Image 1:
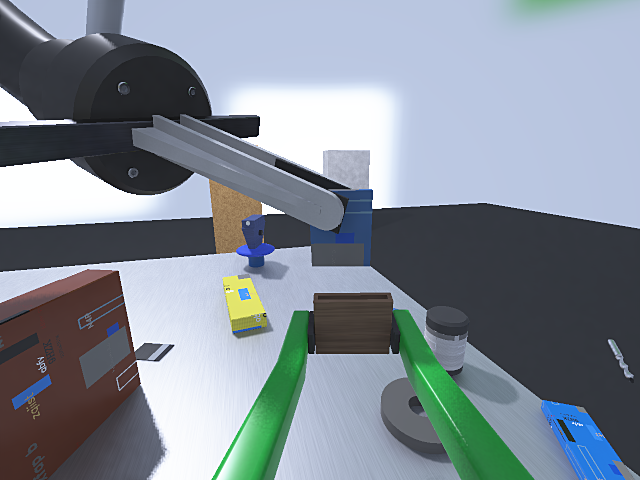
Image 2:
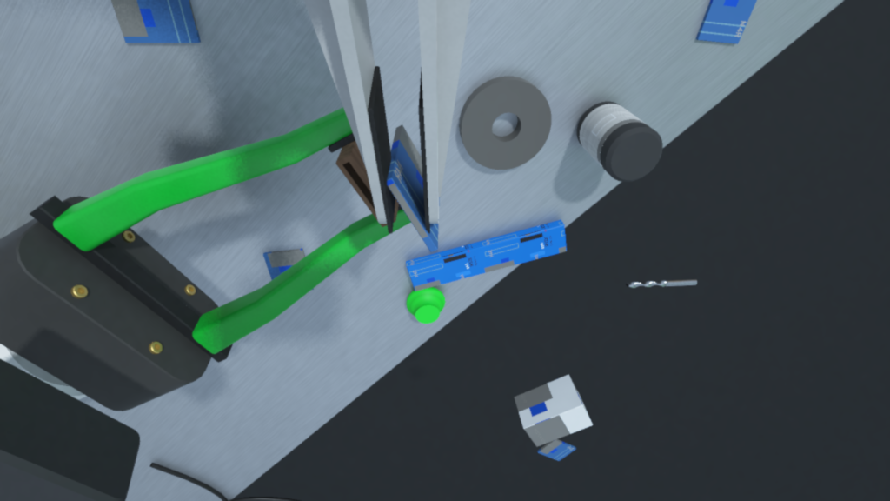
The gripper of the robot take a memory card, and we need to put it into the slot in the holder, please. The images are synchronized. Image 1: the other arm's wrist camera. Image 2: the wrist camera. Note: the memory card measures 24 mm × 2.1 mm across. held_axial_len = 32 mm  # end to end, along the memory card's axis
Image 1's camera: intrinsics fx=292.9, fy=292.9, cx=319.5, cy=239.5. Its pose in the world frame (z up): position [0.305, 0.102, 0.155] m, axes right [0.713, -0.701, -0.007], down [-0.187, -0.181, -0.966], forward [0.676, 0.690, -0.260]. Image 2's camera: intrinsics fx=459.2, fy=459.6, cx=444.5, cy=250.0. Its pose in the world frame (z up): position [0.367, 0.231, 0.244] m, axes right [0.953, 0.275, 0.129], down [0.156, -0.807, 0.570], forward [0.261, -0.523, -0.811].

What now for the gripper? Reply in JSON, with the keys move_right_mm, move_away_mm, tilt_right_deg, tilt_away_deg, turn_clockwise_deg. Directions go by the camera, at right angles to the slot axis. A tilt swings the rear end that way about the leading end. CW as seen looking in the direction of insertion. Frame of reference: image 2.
{"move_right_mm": -13.8, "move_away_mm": 16.6, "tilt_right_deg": 0, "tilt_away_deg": 0, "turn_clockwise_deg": -1}
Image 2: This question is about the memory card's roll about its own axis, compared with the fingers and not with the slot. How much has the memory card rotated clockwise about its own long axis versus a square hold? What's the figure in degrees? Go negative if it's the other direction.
-26.3
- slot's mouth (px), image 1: (352, 297)
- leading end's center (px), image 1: (340, 265)
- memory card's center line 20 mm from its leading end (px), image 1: (340, 220)
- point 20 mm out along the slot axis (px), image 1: (353, 245)
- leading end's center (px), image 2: (418, 159)
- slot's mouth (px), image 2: (367, 193)
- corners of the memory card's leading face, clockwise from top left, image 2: (396, 127), (402, 124), (439, 188), (433, 191)
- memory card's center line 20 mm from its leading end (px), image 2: (415, 192)
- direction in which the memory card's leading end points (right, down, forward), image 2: [0.01, -0.61, 0.79]
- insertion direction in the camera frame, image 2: [0.01, -0.61, 0.79]
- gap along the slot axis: 1 mm
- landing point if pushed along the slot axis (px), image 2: (419, 157)
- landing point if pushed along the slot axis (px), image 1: (340, 268)
